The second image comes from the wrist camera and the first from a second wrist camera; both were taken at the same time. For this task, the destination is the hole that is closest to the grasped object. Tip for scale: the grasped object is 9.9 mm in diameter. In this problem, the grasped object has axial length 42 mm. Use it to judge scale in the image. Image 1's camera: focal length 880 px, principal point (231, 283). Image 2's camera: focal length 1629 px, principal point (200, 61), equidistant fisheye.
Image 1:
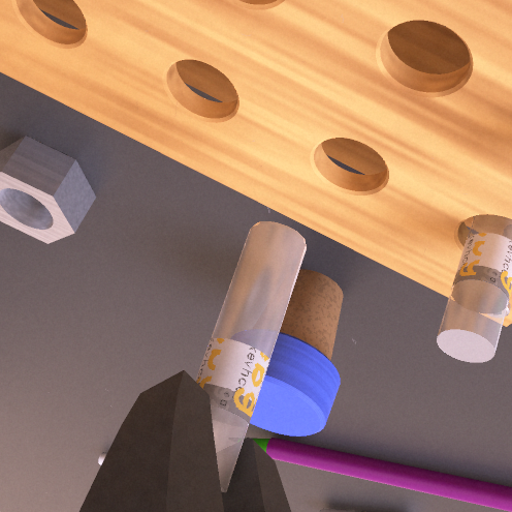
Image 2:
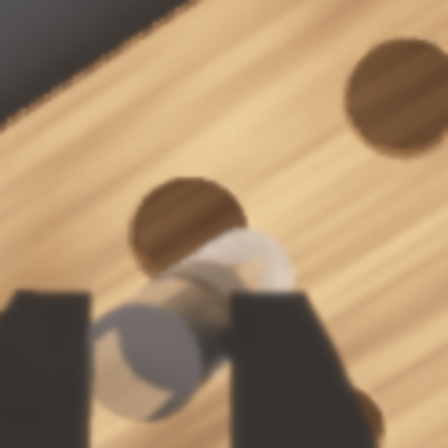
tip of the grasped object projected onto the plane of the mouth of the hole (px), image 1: (321, 140)
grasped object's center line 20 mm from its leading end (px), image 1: (241, 344)
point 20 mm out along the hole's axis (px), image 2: (177, 277)
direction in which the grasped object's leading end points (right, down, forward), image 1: [0.32, -0.88, 0.34]
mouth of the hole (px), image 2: (190, 234)

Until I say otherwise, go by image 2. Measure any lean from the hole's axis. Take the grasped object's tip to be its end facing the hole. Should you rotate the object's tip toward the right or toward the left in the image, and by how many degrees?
Toward the left, 10°

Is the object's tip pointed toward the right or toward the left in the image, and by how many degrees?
Toward the right, 10°
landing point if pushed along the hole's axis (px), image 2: (254, 225)
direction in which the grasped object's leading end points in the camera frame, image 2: [0.23, -0.04, 0.97]
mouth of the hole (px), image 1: (349, 167)

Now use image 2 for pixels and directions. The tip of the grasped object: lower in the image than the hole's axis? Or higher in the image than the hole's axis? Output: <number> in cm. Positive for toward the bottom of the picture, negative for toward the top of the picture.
-0.11

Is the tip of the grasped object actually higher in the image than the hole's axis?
yes

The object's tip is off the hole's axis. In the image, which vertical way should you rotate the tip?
Up

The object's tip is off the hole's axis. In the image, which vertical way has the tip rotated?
Down
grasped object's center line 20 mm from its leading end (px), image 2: (204, 310)
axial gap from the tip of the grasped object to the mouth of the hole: 2.23 cm
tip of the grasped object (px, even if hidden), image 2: (248, 273)
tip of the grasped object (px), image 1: (279, 235)
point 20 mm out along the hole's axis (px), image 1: (314, 252)

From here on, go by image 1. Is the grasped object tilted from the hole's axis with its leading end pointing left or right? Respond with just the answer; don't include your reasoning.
left

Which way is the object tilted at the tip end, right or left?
Left
